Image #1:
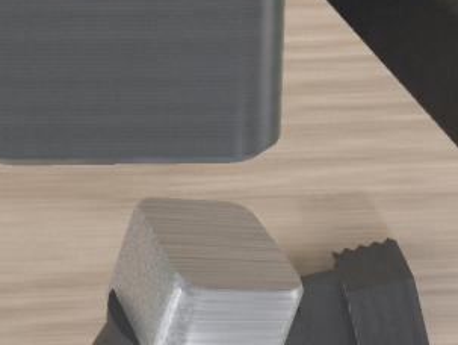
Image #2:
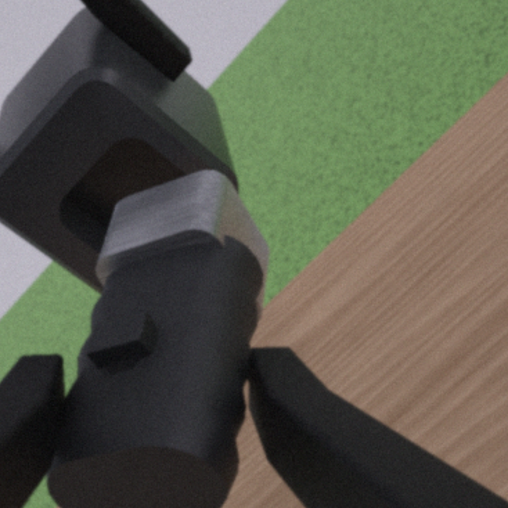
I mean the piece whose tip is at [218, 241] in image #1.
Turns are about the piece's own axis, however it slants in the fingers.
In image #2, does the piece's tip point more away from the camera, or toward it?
Away

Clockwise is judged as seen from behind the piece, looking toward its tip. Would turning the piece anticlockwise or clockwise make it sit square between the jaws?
Clockwise

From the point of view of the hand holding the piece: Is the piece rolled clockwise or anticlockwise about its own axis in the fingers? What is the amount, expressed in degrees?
28° anticlockwise

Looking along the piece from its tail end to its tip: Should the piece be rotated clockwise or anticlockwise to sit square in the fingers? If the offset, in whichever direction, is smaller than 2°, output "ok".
Clockwise

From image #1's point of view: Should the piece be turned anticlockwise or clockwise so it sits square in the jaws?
Anticlockwise
